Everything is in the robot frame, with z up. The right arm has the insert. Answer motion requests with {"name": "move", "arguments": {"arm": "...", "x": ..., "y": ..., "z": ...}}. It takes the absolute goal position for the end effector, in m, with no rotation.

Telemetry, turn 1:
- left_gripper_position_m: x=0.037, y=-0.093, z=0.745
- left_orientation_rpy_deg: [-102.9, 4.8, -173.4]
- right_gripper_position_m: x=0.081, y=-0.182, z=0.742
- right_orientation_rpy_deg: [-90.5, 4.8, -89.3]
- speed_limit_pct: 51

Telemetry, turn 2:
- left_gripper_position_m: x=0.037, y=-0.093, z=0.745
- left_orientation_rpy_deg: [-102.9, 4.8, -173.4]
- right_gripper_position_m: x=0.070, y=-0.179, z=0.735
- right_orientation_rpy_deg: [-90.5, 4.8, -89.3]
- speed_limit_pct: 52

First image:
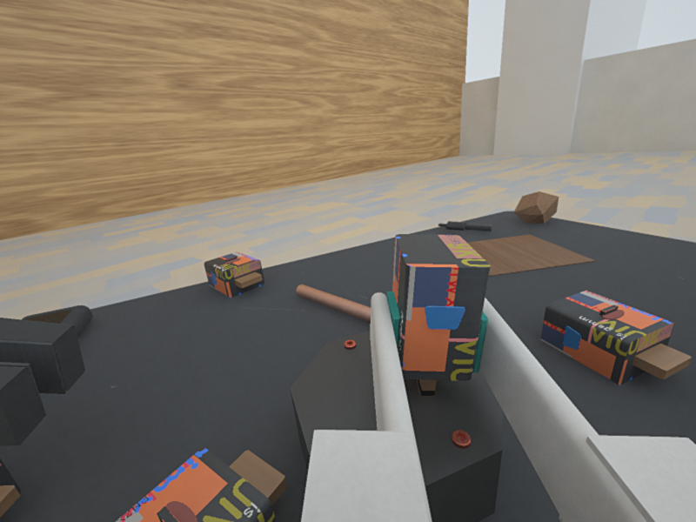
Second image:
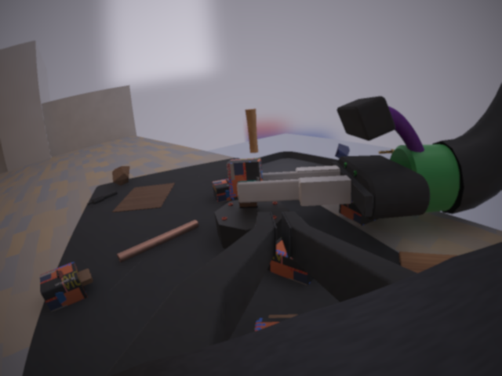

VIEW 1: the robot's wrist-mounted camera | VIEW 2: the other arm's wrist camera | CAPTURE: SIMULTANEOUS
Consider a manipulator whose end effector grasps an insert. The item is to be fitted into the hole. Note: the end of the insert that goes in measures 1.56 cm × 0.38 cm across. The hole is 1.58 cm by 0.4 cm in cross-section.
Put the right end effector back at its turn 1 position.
{"name": "move", "arguments": {"arm": "right", "x": 0.081, "y": -0.182, "z": 0.742}}

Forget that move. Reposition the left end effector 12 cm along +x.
{"name": "move", "arguments": {"arm": "left", "x": 0.157, "y": -0.093, "z": 0.745}}

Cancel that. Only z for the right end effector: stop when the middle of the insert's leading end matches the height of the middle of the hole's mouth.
{"name": "move", "arguments": {"arm": "right", "x": 0.070, "y": -0.179, "z": 0.734}}
